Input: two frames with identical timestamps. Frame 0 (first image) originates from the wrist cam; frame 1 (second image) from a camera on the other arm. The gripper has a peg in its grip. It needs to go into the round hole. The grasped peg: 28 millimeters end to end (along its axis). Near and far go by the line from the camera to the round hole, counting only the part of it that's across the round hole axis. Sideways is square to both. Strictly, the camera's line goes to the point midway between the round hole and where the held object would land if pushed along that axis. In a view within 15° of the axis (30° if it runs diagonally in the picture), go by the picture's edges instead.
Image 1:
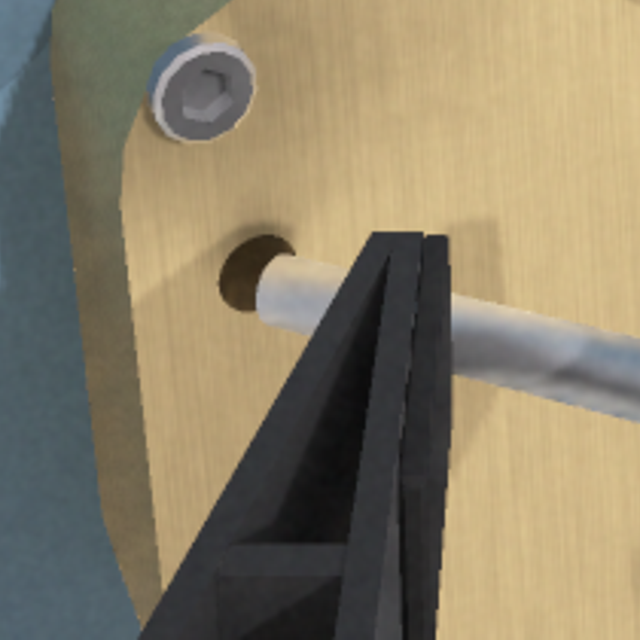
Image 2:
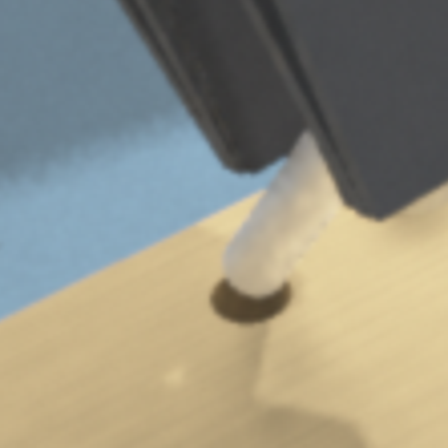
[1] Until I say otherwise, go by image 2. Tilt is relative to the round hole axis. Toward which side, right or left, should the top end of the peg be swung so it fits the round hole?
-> left
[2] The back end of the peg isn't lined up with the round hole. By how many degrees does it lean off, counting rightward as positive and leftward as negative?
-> +19°
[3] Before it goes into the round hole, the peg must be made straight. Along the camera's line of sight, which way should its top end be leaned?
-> Away from the camera
